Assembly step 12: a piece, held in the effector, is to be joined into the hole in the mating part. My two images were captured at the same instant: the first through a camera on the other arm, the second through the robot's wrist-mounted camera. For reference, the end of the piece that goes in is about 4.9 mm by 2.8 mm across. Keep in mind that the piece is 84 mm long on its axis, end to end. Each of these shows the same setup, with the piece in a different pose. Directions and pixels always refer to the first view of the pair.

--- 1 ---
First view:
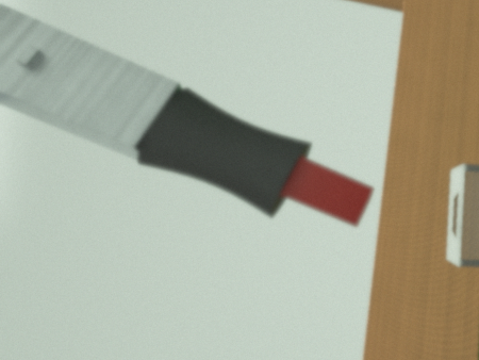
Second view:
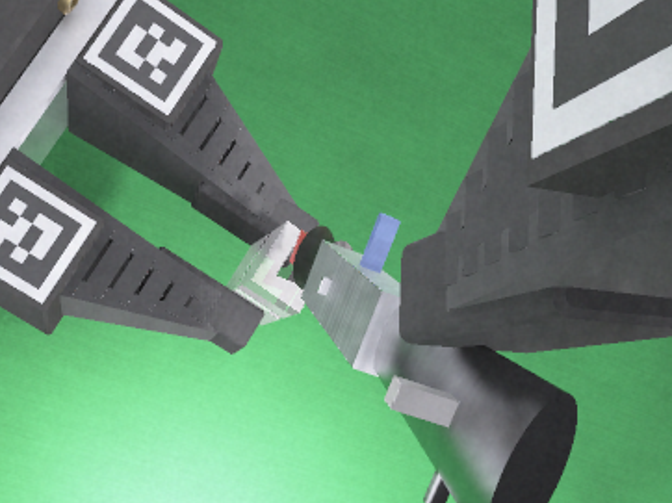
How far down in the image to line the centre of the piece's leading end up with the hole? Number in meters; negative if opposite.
0.0000
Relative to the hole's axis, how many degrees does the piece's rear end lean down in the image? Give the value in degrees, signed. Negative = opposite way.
-21
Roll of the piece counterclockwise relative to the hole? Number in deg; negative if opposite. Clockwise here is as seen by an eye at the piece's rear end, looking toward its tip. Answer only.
+16
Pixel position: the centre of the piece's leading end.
x=364, y=210
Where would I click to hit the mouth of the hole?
x=455, y=214
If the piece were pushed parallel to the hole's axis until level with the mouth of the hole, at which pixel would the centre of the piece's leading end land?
x=458, y=215

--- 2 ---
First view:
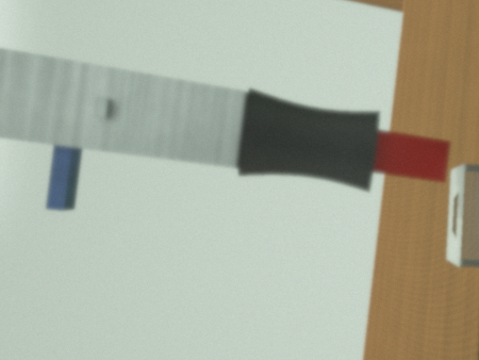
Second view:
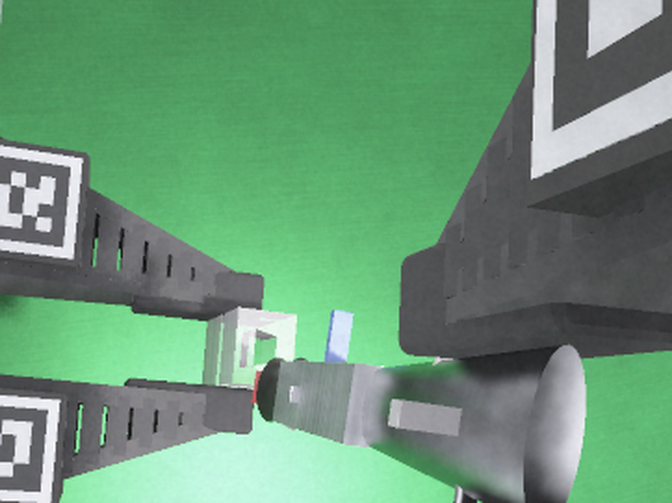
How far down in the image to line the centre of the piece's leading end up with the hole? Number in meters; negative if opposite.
+0.0061
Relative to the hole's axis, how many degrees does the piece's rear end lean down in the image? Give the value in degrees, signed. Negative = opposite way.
-4
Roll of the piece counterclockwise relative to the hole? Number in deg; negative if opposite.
-3
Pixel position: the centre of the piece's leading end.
x=445, y=162
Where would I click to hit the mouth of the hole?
x=455, y=214
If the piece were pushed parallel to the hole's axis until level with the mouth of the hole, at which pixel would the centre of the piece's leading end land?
x=458, y=163

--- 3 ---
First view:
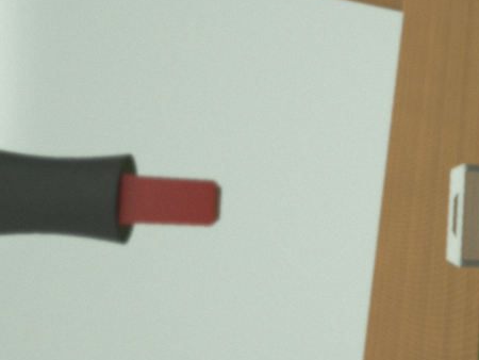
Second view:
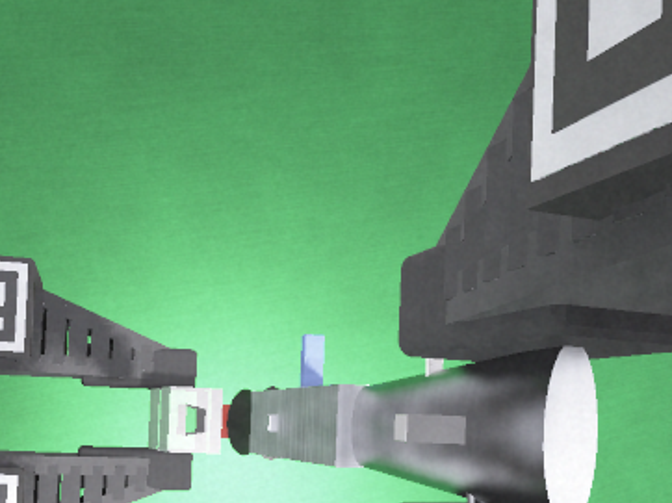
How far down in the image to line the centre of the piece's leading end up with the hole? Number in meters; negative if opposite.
0.0000
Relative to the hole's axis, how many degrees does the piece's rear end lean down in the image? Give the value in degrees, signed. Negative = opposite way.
0
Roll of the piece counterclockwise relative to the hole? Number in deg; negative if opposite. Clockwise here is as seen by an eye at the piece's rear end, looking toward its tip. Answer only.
0
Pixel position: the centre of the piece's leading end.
x=217, y=203
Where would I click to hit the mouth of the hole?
x=455, y=214
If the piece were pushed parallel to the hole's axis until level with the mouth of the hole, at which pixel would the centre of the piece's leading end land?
x=455, y=214
